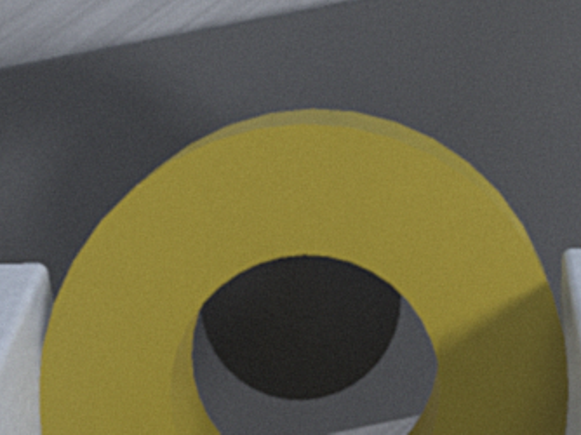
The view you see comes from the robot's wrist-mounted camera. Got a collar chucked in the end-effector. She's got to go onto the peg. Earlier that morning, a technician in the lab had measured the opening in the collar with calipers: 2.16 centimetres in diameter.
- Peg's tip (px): (301, 299)
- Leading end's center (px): (315, 352)
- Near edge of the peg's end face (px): (329, 202)
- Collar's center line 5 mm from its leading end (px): (309, 375)
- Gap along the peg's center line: 11.4 mm
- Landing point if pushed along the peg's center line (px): (327, 307)
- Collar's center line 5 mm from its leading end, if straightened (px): (309, 375)
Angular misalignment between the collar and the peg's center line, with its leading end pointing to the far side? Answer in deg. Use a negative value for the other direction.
0.0
